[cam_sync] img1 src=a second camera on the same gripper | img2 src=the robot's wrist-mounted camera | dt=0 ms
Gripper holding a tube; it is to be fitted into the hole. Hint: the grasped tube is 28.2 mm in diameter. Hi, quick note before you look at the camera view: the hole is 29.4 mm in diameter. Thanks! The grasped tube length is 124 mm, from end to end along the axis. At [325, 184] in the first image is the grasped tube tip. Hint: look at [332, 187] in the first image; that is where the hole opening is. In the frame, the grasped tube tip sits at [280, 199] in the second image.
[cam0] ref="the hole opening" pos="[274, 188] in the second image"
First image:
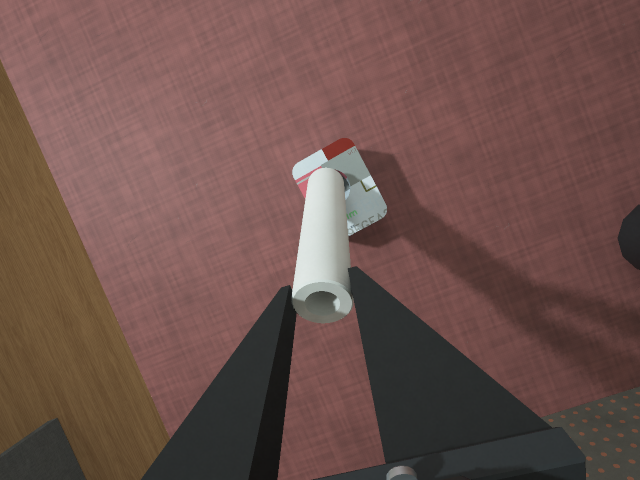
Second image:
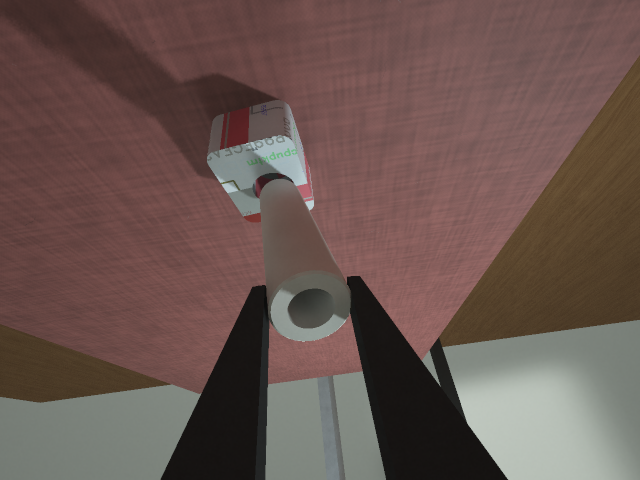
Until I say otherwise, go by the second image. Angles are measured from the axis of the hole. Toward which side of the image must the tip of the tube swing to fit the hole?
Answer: Right
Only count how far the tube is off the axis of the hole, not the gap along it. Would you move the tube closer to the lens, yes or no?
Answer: Yes
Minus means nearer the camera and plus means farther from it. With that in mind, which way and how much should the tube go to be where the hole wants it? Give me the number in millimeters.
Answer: -3 mm
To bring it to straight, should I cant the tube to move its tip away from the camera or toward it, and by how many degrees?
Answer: Tip toward the camera, 30°
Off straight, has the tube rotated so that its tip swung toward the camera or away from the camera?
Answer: Away from the camera
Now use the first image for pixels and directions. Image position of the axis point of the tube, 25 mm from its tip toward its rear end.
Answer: [325, 200]
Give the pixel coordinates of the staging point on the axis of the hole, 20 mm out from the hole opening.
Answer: [330, 185]
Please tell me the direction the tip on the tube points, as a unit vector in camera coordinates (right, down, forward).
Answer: [0.03, -0.58, 0.82]
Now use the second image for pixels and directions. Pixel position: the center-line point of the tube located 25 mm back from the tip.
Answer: [283, 210]
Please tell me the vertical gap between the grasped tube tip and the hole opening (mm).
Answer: 7
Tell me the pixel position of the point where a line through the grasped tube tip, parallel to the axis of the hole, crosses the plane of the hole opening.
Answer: [280, 191]
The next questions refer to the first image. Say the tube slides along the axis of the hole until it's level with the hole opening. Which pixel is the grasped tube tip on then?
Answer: [326, 185]
